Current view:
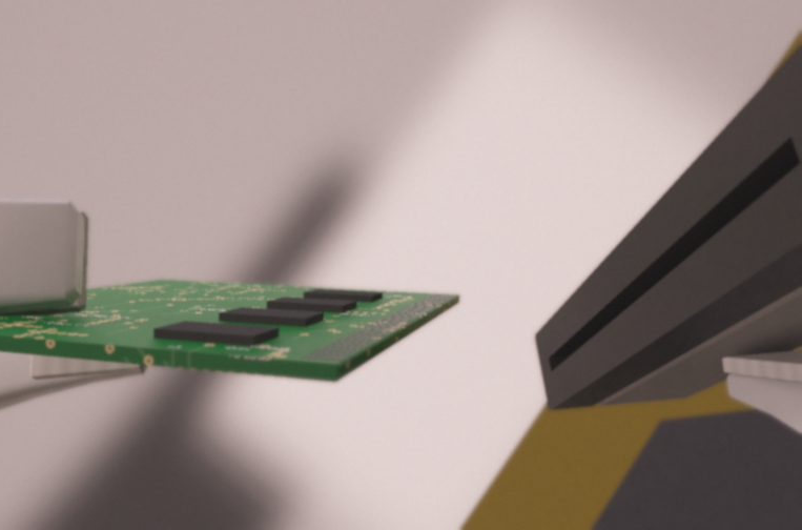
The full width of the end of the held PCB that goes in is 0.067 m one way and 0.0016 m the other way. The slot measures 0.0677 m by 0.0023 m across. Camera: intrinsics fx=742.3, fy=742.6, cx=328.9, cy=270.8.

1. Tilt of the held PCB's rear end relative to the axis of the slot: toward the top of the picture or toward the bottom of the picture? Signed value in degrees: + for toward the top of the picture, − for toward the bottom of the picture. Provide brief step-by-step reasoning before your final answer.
Leading end at (420,323)
30 mm back along its center line: (207,310)
If it were straight, that would be at (181,344)
The difference has a component of 32.8 px toward the top of the picture
At about 7.59 px/mm, that's 32.8 / 7.59 = 4.3 mm
Its rear end leans asin(4.3 / 30) = 8° that way, so its leading end points toward the bottom of the picture
Answer: 8
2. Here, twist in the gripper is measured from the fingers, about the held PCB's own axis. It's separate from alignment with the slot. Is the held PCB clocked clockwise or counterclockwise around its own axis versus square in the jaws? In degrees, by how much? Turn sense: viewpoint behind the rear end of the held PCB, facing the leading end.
clockwise, 26 deg
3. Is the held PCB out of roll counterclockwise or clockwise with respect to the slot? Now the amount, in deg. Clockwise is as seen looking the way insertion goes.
clockwise, 24 deg
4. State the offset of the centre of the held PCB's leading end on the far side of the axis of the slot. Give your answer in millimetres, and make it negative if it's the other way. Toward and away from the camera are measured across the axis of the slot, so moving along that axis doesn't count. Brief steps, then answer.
Leading end at (420,323), slot at (628,295)
Gap along the axis ≈ 24.0 mm
Pushed straight in, it lands at (607,307)
Its miss has a component of 22.3 px to the far side
Scale that way ≈ 3.36 px/mm
Offset = 22.3 / 3.36 = 6.6 mm
Answer: 6.6
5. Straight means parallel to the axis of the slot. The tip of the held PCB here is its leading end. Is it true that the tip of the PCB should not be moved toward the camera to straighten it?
Yes
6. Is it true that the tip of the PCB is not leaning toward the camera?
No
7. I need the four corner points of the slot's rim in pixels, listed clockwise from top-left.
(549,357), (786,140), (796,166), (552,371)
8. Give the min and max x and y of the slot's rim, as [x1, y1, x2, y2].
[549, 140, 796, 371]
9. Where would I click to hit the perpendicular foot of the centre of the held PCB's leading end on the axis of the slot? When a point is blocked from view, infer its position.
(427,313)
